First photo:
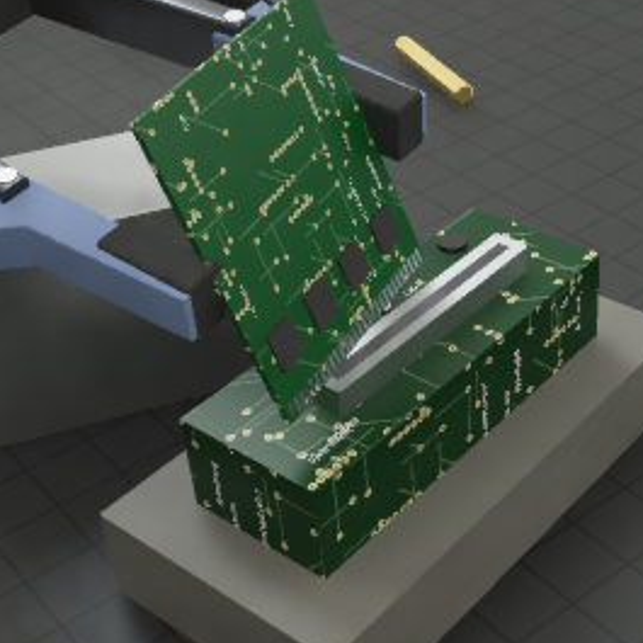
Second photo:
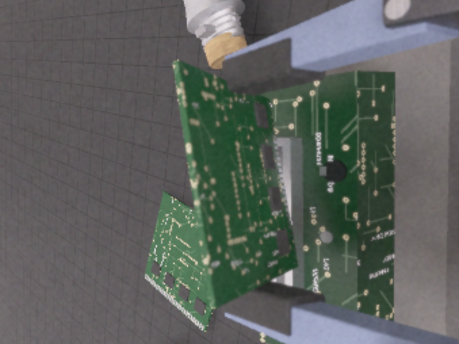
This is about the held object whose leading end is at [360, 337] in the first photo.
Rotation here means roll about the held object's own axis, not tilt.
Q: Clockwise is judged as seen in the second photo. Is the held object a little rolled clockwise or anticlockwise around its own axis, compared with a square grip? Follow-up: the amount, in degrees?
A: 9.3° anticlockwise

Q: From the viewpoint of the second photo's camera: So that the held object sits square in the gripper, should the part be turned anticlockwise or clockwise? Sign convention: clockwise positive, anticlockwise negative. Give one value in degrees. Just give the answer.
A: 9.3

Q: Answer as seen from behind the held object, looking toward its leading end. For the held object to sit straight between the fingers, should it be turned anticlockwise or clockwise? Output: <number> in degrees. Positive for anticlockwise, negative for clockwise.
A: -9.3

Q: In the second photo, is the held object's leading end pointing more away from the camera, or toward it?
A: Away
